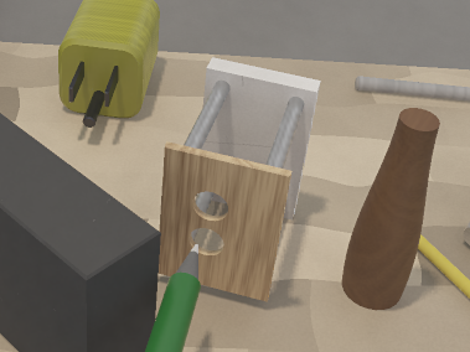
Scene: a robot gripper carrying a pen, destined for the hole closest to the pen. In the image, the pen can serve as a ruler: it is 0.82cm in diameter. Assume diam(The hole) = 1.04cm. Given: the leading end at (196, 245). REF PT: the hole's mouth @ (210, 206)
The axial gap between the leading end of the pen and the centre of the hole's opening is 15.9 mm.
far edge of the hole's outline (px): (205, 218)
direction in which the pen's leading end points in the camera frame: [0.18, -0.56, 0.81]
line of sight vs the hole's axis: 43°
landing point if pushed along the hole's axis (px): (212, 207)
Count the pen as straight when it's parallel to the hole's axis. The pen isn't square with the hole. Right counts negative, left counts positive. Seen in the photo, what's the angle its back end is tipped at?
-4°
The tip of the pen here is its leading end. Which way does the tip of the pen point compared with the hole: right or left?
Left
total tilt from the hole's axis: 4°
